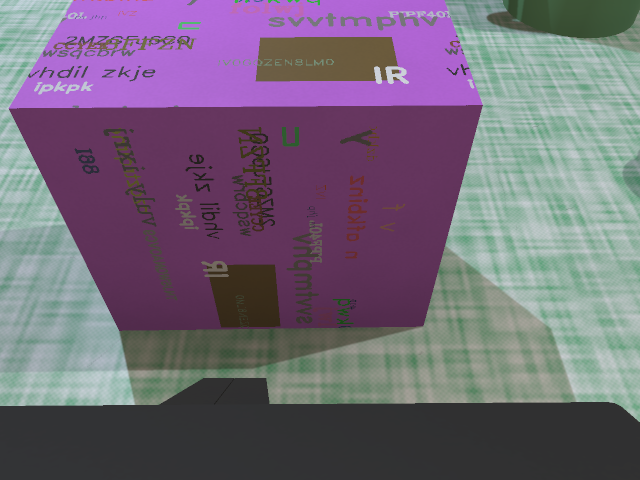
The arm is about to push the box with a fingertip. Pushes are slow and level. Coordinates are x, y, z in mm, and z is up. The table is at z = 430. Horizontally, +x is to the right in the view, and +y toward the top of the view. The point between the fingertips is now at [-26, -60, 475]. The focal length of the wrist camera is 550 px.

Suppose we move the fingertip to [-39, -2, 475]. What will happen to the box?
It slides, and turns clockwise by about 10° (seen from above).

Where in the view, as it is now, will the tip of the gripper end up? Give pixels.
[213, 202]

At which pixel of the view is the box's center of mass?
[266, 176]

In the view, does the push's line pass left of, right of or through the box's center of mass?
Left of it

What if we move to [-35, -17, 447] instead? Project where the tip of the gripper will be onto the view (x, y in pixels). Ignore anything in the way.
[232, 302]

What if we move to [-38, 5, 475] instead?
[219, 187]
